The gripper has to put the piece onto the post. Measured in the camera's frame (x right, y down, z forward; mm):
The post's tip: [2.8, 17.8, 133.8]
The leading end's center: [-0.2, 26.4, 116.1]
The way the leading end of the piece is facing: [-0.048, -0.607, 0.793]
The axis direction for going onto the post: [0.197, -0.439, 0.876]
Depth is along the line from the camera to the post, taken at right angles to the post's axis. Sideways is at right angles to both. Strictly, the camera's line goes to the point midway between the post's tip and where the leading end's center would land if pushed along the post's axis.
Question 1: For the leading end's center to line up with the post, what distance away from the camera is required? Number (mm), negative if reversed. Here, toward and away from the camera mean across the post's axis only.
+0.4

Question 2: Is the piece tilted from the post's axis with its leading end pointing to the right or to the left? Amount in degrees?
Left, 16°

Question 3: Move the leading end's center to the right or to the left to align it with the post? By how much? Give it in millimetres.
Left, 0.9 mm

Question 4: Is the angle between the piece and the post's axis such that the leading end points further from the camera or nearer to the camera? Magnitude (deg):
Nearer, 7°
